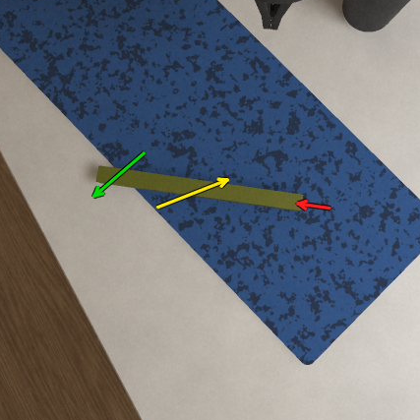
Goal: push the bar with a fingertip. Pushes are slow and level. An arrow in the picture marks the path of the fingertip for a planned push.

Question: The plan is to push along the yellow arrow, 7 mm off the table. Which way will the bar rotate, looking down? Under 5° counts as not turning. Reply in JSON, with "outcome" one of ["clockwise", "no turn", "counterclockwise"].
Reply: {"outcome": "no turn"}
